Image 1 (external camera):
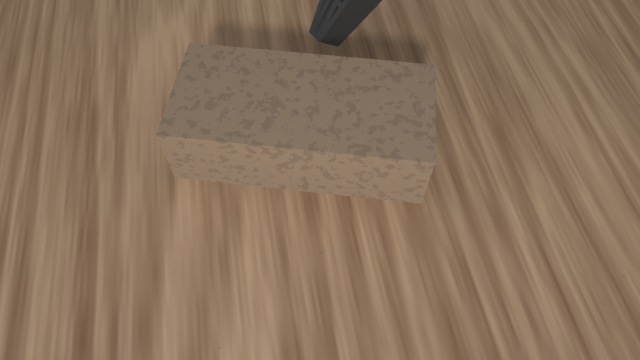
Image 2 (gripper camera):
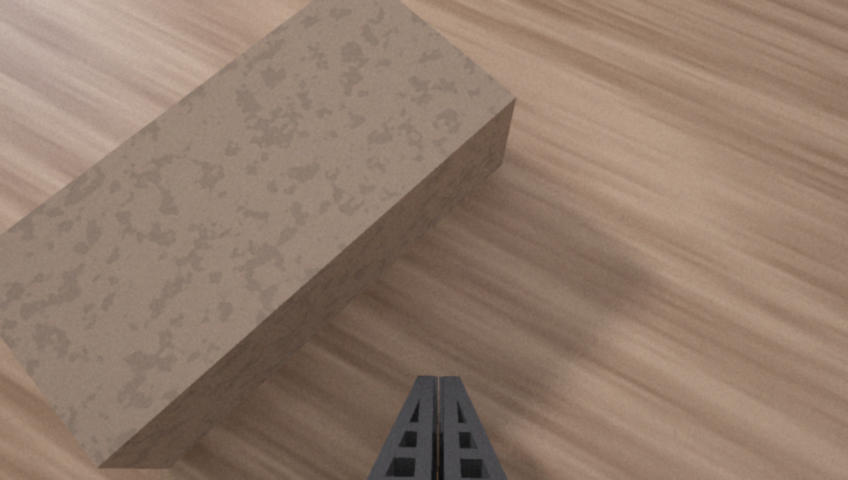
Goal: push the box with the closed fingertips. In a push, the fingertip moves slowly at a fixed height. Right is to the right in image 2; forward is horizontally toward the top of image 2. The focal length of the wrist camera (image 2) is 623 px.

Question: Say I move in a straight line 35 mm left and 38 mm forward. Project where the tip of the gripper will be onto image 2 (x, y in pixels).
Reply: (293, 248)

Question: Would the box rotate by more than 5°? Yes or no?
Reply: No
